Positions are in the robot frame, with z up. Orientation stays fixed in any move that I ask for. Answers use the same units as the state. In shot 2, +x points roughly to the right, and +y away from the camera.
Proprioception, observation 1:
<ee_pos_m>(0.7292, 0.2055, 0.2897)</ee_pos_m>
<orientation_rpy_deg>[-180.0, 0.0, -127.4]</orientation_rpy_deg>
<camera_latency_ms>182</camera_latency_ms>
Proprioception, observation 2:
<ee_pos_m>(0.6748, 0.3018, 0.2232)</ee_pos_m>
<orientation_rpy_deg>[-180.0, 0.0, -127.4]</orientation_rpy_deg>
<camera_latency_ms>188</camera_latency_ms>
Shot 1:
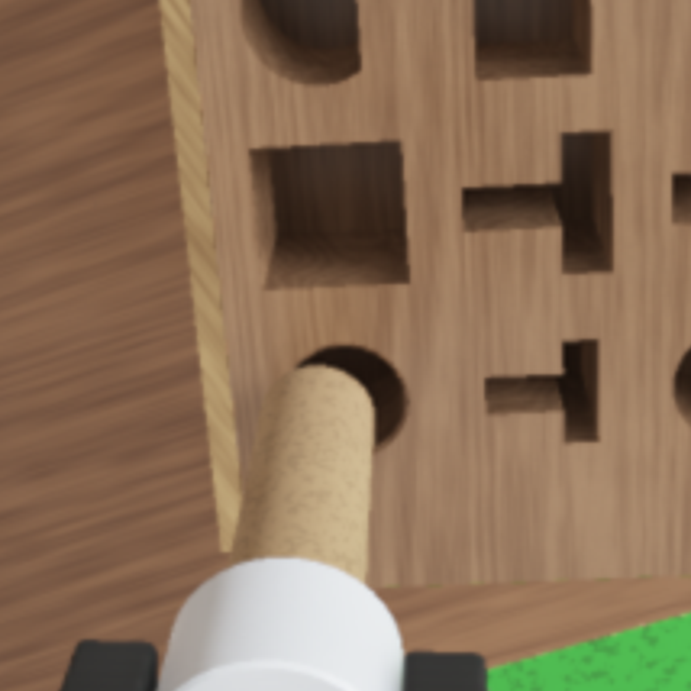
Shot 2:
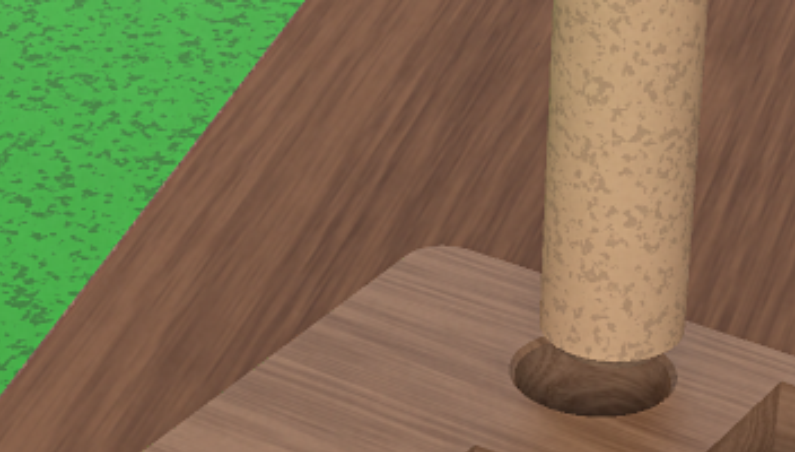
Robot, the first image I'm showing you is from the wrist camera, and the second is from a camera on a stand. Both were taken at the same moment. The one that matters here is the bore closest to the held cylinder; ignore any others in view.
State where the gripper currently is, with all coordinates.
(0.6748, 0.3018, 0.2232)
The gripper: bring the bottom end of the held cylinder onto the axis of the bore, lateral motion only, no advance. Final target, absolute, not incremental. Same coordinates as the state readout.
(0.6726, 0.2984, 0.2232)
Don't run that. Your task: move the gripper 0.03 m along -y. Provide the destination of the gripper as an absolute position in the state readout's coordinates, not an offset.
(0.6748, 0.2718, 0.2232)
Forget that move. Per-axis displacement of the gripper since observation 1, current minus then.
(-0.0544, 0.0963, -0.0665)
